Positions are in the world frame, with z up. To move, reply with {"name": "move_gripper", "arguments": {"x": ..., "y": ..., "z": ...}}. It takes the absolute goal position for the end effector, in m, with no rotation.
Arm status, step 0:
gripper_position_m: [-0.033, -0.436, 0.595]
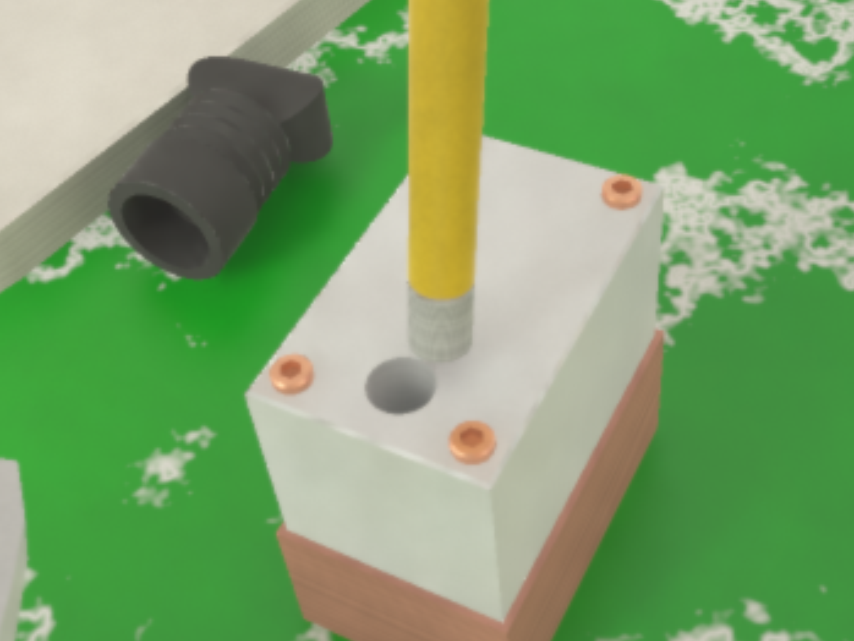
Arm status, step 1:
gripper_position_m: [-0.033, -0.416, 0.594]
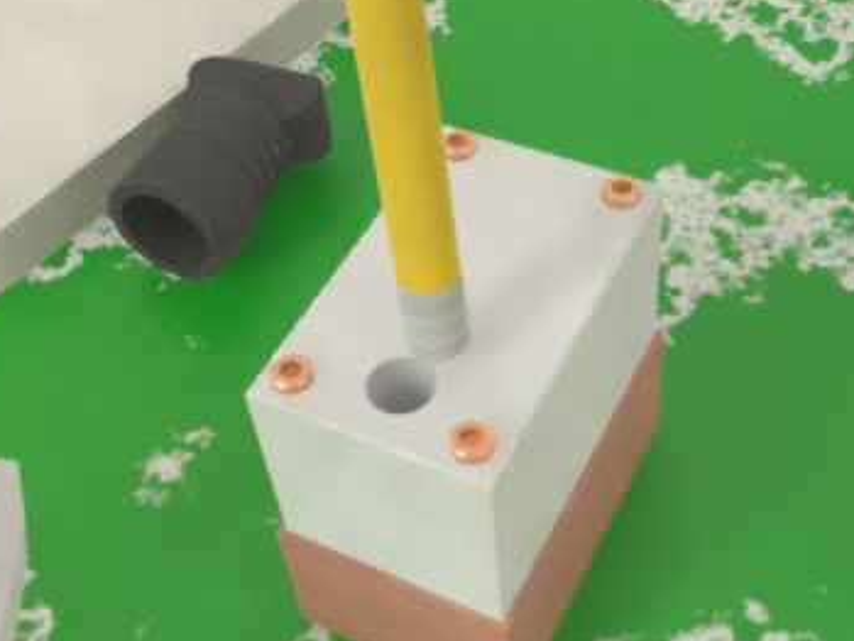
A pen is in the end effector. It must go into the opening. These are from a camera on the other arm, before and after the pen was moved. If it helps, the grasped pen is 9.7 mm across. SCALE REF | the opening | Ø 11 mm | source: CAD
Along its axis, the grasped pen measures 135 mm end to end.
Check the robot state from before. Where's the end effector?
[-0.033, -0.416, 0.594]
